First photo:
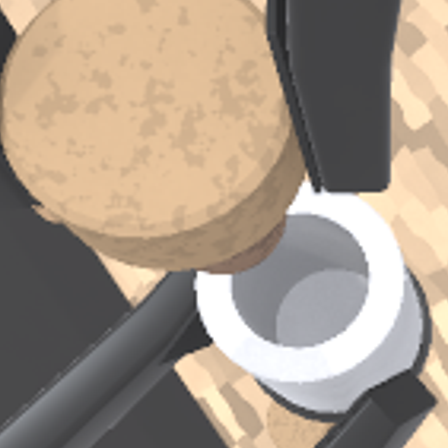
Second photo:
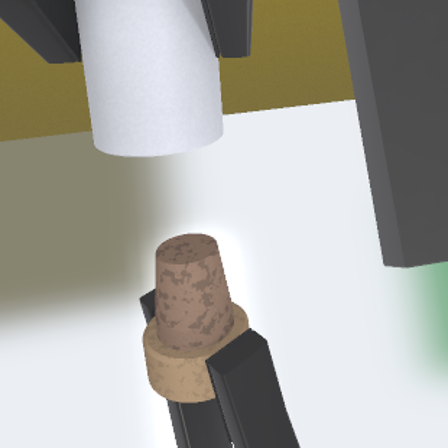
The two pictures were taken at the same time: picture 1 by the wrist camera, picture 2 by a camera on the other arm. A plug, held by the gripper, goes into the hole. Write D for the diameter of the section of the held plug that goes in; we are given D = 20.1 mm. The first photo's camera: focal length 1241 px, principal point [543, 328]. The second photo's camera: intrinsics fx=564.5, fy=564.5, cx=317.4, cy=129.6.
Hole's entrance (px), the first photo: [299, 279]
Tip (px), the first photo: [223, 215]
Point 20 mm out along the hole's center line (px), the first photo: [274, 245]
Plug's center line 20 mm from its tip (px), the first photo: [186, 157]
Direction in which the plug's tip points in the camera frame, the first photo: [-0.05, 0.22, 0.97]
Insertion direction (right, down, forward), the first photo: [-0.02, 0.19, 0.98]
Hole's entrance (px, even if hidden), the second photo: [160, 137]
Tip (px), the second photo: [187, 248]
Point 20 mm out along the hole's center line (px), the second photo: [168, 212]
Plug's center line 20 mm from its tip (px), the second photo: [194, 314]
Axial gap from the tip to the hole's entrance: 29.0 mm
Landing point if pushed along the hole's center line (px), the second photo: [176, 139]
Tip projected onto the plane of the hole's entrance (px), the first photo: [269, 269]

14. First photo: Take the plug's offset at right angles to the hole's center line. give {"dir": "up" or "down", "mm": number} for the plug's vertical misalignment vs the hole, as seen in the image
{"dir": "up", "mm": 1.6}

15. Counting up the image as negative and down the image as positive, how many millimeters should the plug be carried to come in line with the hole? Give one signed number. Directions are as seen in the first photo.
+1.6 mm

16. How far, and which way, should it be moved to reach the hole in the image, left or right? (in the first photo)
4.6 mm right

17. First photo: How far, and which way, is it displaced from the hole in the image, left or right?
4.6 mm left

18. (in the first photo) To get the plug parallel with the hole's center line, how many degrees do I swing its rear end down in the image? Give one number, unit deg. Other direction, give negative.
+2

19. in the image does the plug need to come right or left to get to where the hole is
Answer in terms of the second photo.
left

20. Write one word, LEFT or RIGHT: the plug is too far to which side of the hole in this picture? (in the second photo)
RIGHT

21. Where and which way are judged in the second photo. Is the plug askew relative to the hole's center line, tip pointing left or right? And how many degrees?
1 degree left
